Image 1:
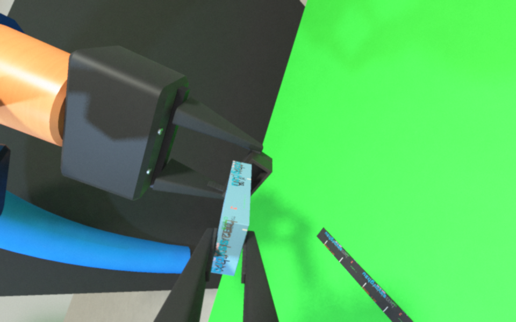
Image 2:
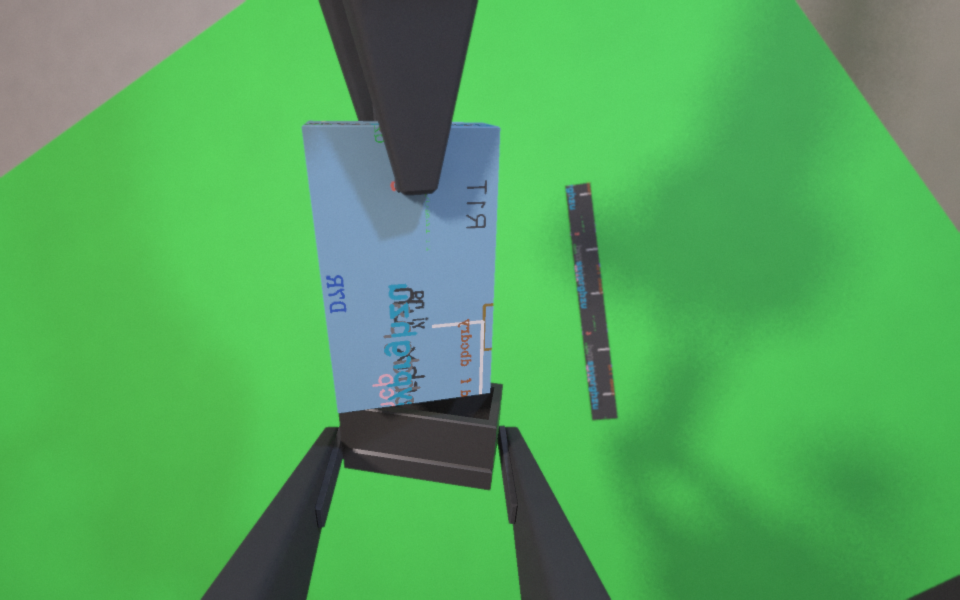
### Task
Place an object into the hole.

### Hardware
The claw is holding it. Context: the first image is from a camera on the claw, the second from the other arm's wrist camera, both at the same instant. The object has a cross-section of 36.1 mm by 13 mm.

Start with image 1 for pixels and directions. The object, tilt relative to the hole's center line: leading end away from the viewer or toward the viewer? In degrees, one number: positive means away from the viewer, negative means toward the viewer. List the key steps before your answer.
If it were straight, the object would be seen about 33° from end-on
It's seen about 32° from end-on
Its back end leans 33 - 32 = 1° toward the viewer, so its leading end points away from the viewer
So: +1
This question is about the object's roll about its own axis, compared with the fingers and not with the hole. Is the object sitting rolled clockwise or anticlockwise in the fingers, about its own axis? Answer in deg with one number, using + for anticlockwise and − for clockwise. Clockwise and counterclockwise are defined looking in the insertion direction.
-8
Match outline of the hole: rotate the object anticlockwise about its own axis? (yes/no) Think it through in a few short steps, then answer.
Across its leading end, its midline runs from (228, 182) to (246, 185)
Matched to the hole, that would run from (229, 179) to (244, 188)
So it's rolled about 22° anticlockwise
So: No
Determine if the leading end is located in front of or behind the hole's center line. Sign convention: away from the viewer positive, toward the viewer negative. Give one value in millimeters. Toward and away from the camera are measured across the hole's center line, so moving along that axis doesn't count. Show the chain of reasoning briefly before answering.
Image 1: leading end at (237, 184), hole at (246, 184)
Image 2: leading end at (413, 387), hole at (424, 393)
Let g be the gap along the axis, d the offset away from image 1's camera, and s the offset to the right in image 1
s ≈ -6.5 mm
In image 1 it looks 0.7 mm out along the axis: 0.55 g + 0.84 d + 0.03 s = 0.7
In image 2 it looks 1.5 mm out along the axis: 0.78 g + 0.11 d + 0.61 s = 1.5
Solving: g = 7.6 mm, d = -3.9 mm
So: -3.9
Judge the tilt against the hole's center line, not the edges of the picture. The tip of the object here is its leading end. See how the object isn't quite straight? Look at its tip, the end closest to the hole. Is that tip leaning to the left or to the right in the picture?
Left
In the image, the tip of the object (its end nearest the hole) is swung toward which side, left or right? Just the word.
left
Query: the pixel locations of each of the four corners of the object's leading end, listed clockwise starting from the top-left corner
(233, 160), (251, 164), (240, 205), (223, 202)
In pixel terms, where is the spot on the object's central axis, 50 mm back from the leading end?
(230, 233)
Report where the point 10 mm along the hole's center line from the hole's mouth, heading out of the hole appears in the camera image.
(244, 192)
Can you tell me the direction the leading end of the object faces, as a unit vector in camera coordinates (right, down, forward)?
[0.00, -0.45, 0.89]
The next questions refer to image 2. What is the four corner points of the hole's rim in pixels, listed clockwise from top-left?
(368, 370), (494, 387), (488, 420), (349, 400)
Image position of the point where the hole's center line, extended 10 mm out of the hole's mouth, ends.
(424, 363)
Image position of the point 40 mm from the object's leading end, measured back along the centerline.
(406, 232)
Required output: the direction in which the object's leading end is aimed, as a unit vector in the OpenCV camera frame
[-0.02, 0.91, 0.41]
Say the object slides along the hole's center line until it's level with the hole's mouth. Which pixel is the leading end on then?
(413, 411)
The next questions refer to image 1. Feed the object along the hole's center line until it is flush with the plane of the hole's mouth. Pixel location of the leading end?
(238, 178)
